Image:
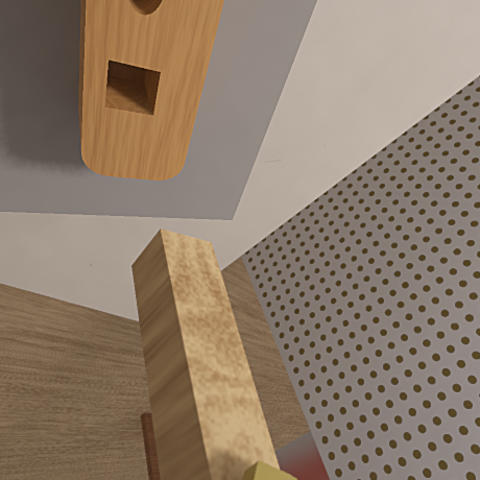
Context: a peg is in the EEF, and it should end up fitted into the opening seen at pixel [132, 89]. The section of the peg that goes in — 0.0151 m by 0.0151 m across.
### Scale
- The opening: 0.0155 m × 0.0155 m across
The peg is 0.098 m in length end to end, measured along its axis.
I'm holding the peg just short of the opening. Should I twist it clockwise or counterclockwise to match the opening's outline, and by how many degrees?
Counterclockwise, 19 degrees.
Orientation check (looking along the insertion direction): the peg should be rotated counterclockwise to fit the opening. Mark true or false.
True
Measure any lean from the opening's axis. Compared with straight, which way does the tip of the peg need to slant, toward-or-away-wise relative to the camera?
Away from the camera
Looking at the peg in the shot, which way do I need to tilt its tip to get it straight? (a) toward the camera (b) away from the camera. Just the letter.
b
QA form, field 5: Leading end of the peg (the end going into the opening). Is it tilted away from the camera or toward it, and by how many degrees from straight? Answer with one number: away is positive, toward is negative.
-3°
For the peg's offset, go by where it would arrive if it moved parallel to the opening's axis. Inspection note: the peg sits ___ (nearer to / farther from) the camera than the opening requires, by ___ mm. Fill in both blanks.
Farther from, 15.1 mm
